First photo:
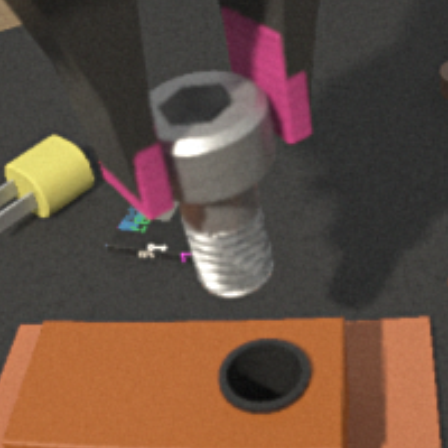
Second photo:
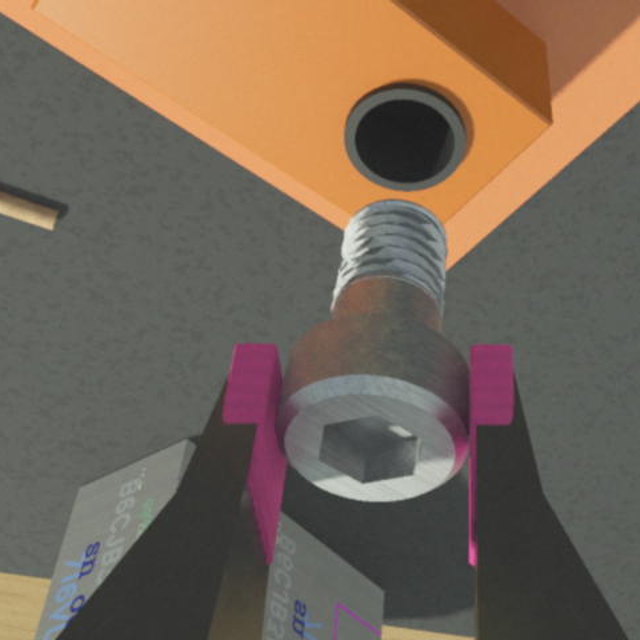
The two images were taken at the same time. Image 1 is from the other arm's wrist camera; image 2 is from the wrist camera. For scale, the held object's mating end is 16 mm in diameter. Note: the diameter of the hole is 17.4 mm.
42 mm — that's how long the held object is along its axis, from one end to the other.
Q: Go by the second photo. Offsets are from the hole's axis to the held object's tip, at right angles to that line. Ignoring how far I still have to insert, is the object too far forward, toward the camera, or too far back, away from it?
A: It's too far forward.

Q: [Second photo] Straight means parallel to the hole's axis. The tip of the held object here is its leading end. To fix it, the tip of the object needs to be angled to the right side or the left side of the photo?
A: It needs to be angled to the left side.

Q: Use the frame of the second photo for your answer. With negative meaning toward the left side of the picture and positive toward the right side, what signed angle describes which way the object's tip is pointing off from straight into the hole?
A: +2°
